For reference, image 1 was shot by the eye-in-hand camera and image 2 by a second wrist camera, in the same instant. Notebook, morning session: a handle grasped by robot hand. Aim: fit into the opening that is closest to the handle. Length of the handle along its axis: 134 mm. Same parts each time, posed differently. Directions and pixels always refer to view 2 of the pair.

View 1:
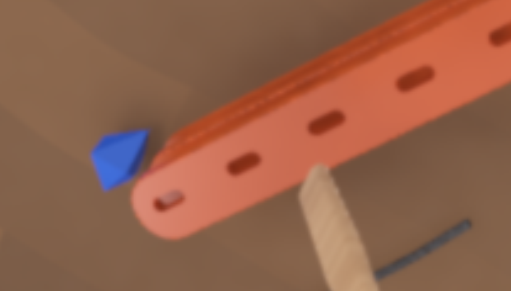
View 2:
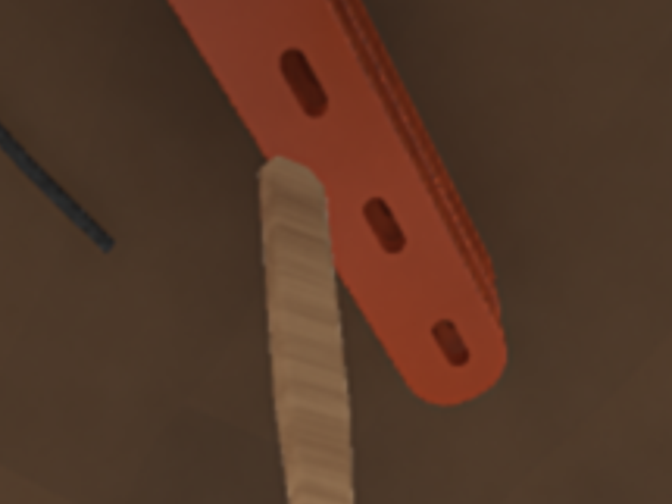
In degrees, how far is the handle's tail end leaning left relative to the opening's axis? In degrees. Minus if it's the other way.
-9
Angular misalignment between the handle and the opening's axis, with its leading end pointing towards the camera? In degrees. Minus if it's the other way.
+15
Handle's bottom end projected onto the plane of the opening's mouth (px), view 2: (302, 92)

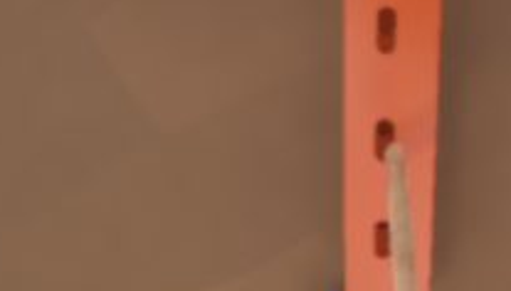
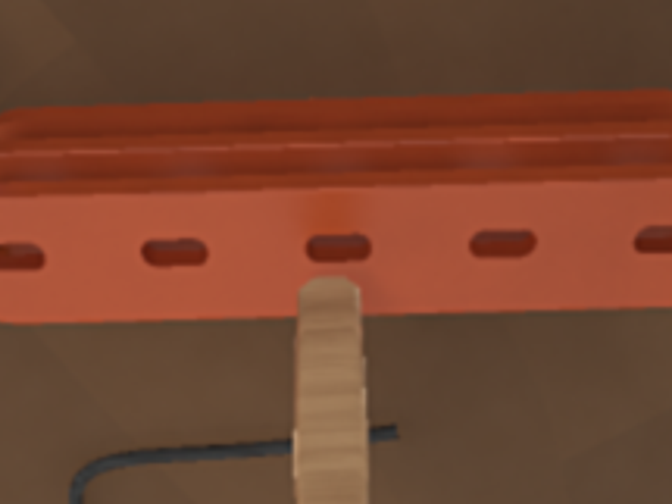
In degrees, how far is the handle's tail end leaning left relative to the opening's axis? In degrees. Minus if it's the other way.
-1
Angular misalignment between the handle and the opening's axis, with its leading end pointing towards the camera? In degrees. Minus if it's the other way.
+2
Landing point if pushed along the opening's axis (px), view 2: (328, 263)

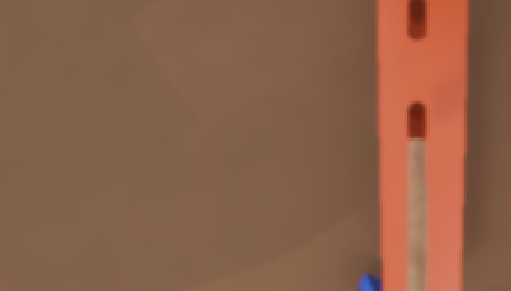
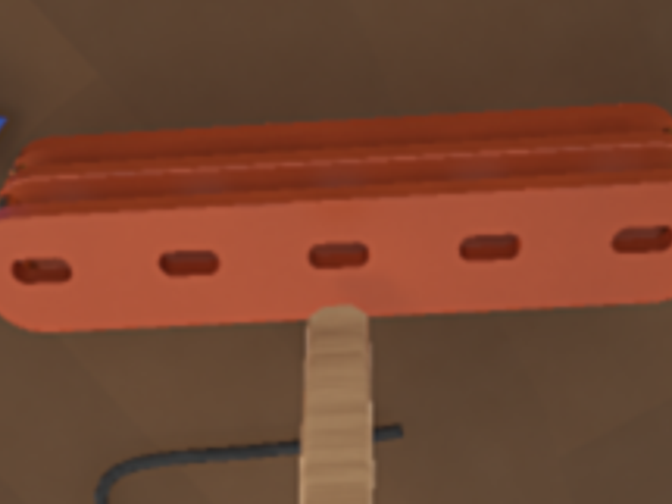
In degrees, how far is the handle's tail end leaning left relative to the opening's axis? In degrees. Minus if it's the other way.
0
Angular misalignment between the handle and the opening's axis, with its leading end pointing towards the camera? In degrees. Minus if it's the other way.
0
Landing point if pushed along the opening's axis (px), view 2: (338, 255)

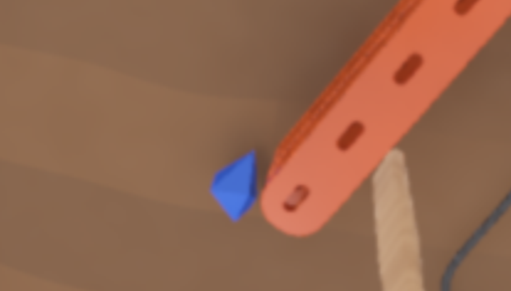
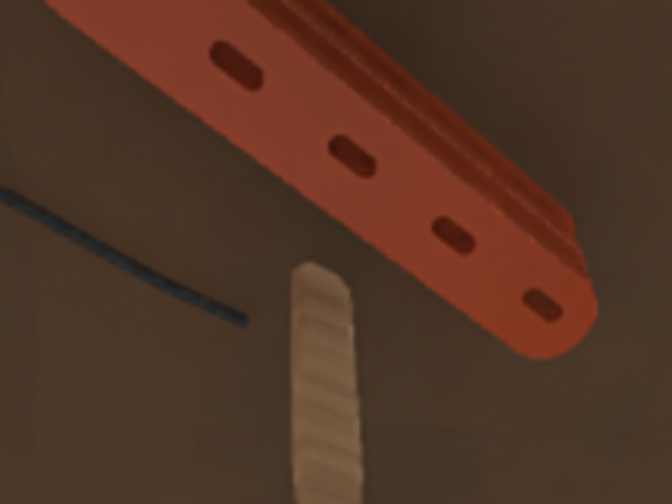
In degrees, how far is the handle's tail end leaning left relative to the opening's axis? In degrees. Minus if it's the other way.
-1
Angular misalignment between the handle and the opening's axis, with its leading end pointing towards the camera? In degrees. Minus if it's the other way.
+3
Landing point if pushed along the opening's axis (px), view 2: (320, 126)

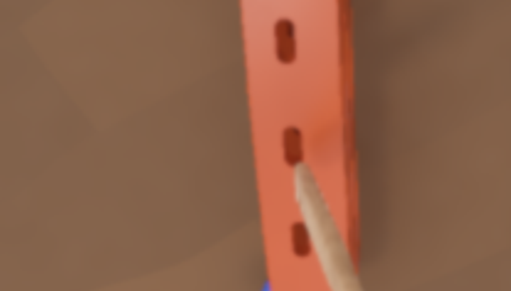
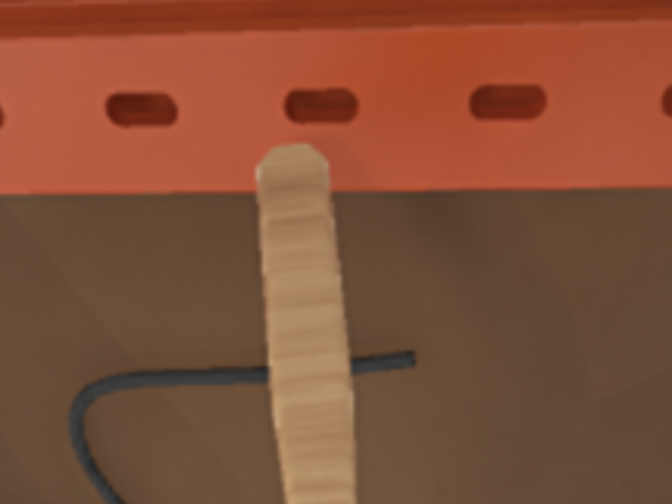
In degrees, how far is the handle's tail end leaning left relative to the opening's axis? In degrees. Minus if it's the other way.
-15
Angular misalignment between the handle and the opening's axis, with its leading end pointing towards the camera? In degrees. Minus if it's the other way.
+12
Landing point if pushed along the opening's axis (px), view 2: (298, 128)
